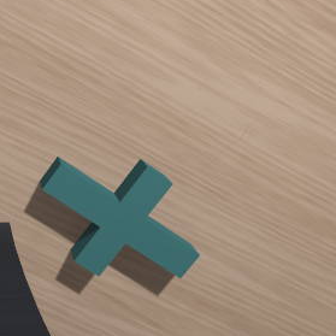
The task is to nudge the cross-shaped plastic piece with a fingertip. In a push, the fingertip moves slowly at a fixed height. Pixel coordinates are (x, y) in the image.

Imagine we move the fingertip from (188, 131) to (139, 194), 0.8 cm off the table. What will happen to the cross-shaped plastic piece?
It slides along with almost no turn.
